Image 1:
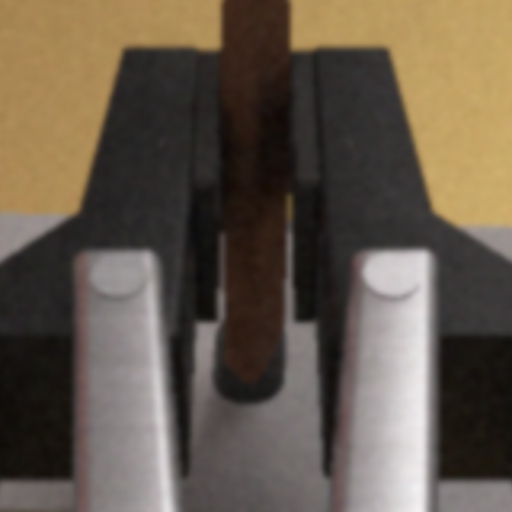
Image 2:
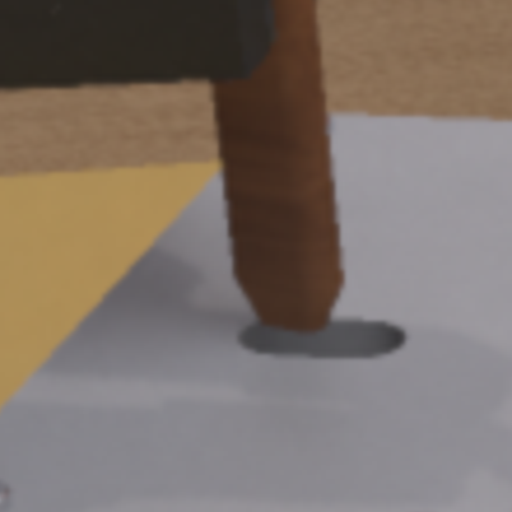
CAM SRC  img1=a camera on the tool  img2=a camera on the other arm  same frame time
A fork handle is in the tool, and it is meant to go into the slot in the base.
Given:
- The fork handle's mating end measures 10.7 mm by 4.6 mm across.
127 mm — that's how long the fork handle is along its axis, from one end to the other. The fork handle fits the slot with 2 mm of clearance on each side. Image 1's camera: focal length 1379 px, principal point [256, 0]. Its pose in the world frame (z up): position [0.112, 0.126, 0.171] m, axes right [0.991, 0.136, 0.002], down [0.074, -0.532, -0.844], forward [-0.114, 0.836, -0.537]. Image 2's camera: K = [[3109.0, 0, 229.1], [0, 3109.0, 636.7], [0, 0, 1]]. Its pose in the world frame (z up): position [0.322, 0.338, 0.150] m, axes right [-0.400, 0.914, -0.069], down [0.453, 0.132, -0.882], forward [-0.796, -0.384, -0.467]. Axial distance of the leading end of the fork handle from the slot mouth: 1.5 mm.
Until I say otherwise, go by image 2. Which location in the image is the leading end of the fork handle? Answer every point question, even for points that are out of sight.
[293, 323]

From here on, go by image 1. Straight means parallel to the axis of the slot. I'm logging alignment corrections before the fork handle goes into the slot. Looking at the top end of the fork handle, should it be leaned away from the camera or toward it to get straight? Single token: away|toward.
away

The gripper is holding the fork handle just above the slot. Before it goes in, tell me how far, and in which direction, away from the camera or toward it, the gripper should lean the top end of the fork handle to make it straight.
3 degrees, away from the camera

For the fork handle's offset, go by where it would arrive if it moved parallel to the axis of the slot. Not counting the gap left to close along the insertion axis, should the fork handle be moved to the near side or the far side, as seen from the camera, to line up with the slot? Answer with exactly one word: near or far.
far

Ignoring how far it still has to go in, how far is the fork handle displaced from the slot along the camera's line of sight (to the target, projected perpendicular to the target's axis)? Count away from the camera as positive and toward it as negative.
-2 mm

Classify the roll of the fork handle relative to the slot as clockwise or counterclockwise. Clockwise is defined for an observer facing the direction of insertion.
clockwise

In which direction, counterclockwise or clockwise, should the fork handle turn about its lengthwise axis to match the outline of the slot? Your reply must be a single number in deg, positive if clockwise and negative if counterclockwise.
-22

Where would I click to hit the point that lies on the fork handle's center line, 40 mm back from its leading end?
[255, 94]

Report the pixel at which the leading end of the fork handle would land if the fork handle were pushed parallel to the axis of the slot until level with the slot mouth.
[255, 370]

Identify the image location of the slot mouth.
[249, 356]

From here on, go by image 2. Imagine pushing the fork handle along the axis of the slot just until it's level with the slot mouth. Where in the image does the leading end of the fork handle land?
[294, 339]

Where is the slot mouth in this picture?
[321, 337]

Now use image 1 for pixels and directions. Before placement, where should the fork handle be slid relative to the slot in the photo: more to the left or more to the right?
It should be slid more to the left.

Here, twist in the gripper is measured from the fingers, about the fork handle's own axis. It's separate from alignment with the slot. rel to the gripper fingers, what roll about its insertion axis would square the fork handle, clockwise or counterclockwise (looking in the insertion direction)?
counterclockwise

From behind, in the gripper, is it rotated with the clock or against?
with

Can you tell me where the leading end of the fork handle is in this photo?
[255, 361]

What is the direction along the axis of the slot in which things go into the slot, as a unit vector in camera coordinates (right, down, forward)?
[0.00, 0.84, 0.54]

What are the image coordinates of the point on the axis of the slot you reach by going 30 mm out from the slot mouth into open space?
[249, 158]

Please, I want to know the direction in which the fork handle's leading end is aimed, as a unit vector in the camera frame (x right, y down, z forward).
[0.00, 0.82, 0.58]

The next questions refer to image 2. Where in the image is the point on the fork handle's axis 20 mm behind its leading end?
[268, 97]

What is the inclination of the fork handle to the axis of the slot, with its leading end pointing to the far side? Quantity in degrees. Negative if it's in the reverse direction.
-1
